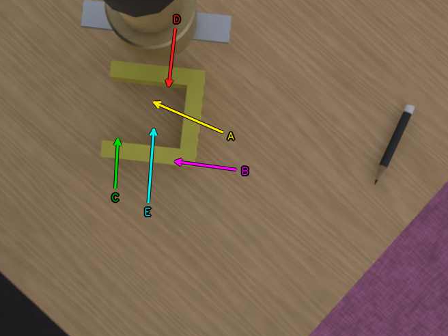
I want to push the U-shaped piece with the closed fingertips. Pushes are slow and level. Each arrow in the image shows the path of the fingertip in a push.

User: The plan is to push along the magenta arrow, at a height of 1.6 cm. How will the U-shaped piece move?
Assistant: It slides, and turns clockwise by about 20° (seen from above).
